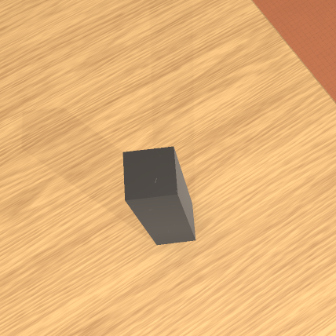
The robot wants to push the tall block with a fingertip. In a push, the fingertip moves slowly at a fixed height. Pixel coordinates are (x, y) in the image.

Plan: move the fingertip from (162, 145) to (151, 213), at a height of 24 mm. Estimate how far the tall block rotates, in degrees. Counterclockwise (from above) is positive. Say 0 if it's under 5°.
35
